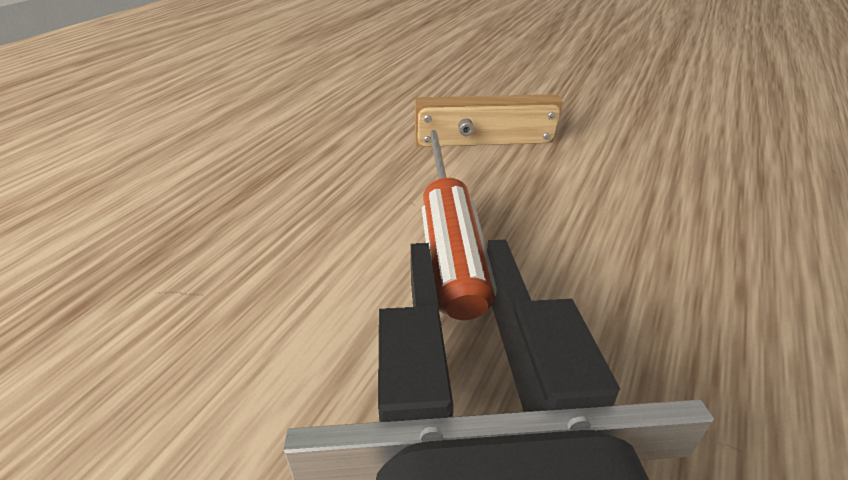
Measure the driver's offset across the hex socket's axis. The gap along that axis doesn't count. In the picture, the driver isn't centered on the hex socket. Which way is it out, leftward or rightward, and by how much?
Leftward, 18 mm
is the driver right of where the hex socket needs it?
no
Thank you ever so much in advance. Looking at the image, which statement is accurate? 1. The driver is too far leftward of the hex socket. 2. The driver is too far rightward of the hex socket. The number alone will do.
1
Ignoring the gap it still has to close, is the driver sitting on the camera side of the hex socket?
Yes
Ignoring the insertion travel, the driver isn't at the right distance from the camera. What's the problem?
It's too close to the camera.
